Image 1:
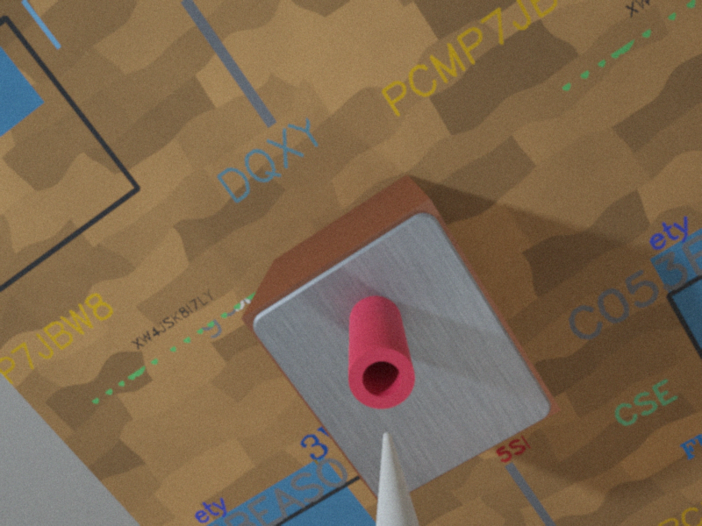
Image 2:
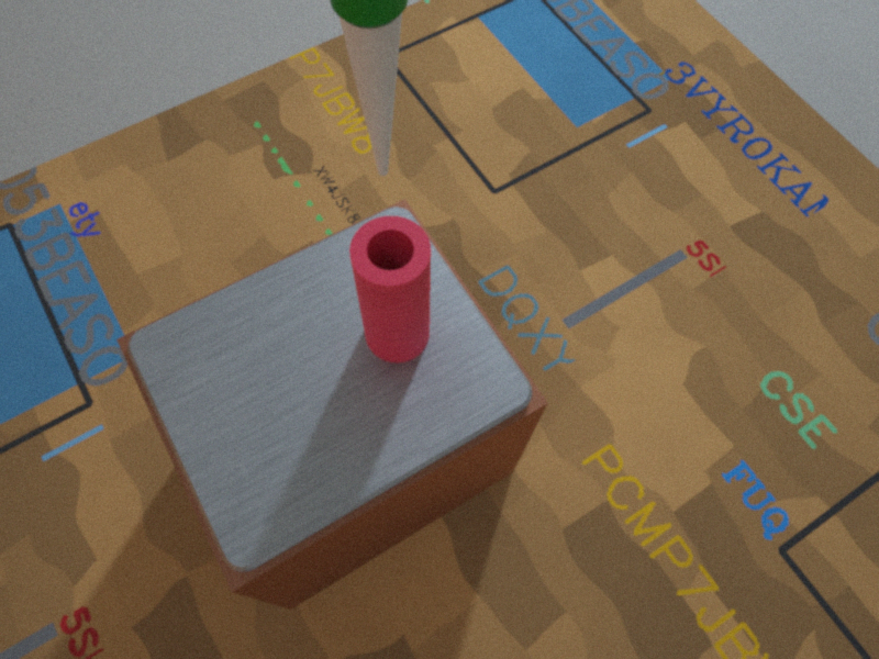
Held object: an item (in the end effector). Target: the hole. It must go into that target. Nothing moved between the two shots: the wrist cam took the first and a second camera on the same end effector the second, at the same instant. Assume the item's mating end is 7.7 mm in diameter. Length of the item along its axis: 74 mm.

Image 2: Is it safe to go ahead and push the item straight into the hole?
Yes. It's lined up and straight, so guide it straight in.
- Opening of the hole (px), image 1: (381, 379)
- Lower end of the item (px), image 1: (387, 436)
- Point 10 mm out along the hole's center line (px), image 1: (383, 400)
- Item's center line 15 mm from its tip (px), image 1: (393, 487)
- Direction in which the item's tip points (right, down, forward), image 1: [0.00, -0.25, 0.97]
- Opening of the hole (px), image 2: (390, 249)
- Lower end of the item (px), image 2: (383, 171)
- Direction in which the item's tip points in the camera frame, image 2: [-0.02, 0.42, 0.91]
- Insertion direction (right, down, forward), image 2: [-0.02, 0.42, 0.91]
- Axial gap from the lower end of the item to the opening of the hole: 0.0235 m
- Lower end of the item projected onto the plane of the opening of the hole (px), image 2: (389, 249)
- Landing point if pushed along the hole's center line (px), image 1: (381, 379)
